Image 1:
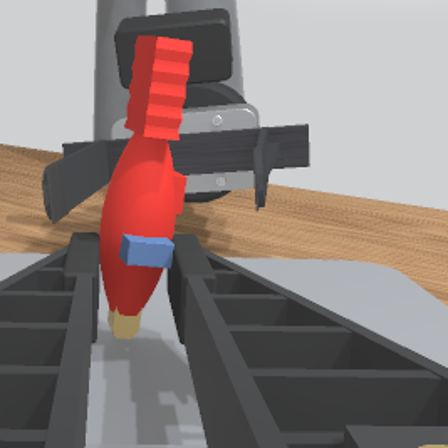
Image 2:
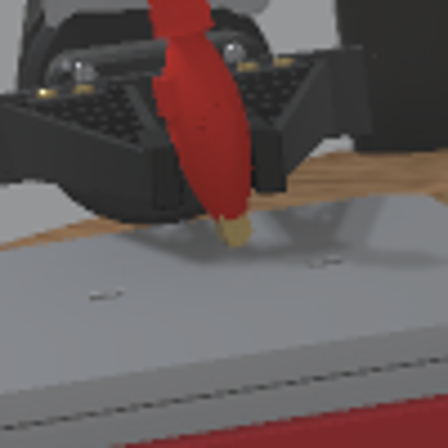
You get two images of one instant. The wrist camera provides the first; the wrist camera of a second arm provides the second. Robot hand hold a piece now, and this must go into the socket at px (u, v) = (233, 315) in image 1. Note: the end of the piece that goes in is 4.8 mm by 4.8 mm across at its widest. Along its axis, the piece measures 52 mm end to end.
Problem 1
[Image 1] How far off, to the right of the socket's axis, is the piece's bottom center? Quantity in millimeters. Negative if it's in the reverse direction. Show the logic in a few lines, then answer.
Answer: Bottom at (121,336), socket at (233,315)
Gap along the axis ≈ 1.4 mm
Pushed straight in, it lands at (121,343)
Its miss has a component of 110.6 px to the left
Scale that way ≈ 5.21 px/mm
Offset = 110.6 / 5.21 = 21.2 mm
Answer: -21.2
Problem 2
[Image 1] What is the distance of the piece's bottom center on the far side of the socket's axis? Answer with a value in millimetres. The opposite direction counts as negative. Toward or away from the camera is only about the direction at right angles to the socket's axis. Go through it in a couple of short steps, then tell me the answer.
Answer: Image 1: bottom at (121,336), socket at (233,315)
Image 2: bottom at (237,245), socket at (106,295)
Let g be the gap along the axis, d the offset away from image 1's camera, and s the offset to the right in image 1
s ≈ -21.2 mm
In image 1 it looks -5.0 mm out along the axis: 0.96 g + 0.28 d + 0.02 s = -5.0
In image 2 it looks 5.0 mm out along the axis: 0.98 g - 0.18 d + 0.01 s = 5.0
Solving: g = 1.4 mm, d = -21.2 mm
Answer: -21.2
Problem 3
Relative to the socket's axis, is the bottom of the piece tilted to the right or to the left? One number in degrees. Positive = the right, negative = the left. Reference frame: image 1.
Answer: -6
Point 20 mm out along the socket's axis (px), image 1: (239,218)
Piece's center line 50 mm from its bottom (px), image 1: (162,51)
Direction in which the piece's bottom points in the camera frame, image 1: [-0.14, 0.95, 0.27]
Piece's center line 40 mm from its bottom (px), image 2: (179,12)
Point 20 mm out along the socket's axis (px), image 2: (88,168)
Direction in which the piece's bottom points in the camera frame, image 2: [0.23, 0.92, 0.31]
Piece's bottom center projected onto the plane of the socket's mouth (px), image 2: (238,253)
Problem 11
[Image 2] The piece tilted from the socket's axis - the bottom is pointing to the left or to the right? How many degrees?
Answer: Right, 6°
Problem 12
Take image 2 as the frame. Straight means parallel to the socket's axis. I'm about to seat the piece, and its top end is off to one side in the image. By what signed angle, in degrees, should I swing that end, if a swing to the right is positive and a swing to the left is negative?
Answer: 6°
